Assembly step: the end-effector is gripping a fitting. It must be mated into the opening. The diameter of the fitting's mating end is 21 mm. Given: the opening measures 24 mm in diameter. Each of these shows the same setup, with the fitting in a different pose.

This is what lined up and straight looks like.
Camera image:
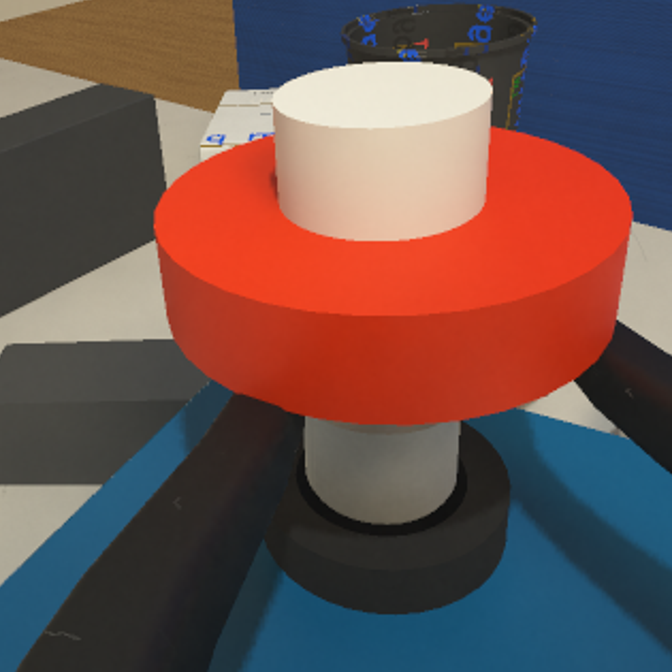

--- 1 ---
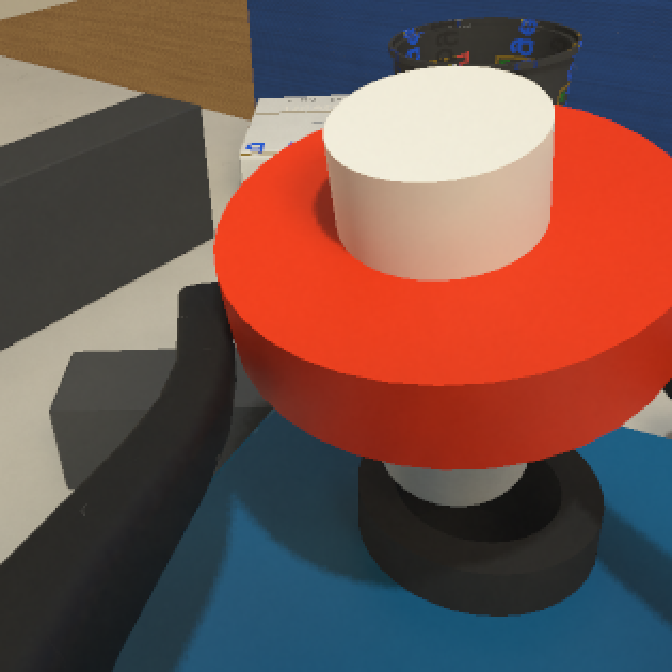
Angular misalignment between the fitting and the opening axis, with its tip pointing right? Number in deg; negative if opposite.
+4
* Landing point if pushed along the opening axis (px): [451, 483]

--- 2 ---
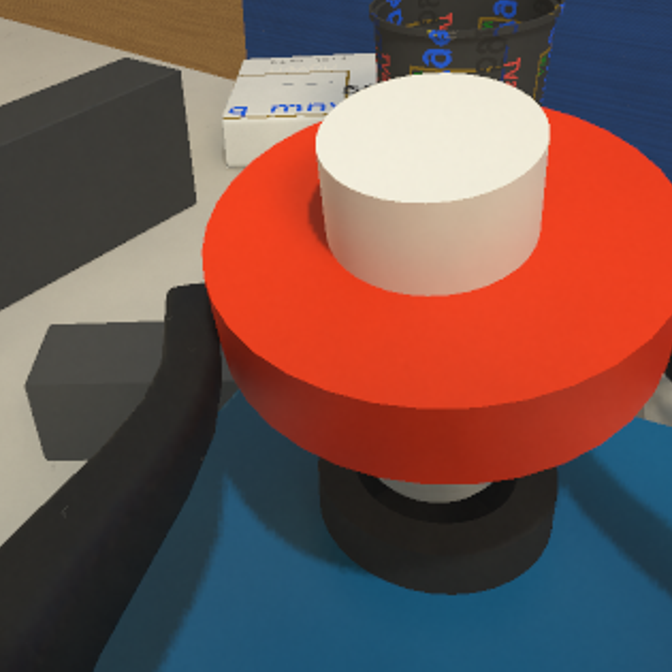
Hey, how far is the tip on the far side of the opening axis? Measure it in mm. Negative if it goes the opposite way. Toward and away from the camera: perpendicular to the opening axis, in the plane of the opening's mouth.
-0.6
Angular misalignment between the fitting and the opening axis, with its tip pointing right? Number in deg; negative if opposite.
+2
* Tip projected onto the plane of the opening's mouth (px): [432, 465]
